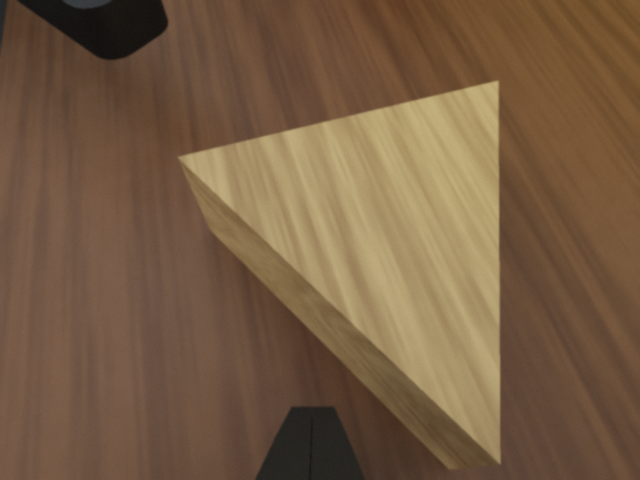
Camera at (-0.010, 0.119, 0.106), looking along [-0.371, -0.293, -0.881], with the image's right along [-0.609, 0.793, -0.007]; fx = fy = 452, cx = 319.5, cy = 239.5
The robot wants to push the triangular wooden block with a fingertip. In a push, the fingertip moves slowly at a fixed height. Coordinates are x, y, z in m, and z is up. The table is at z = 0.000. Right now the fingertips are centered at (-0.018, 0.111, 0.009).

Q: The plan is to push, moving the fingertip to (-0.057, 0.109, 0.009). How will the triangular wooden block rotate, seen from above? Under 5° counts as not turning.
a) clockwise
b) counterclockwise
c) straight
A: b
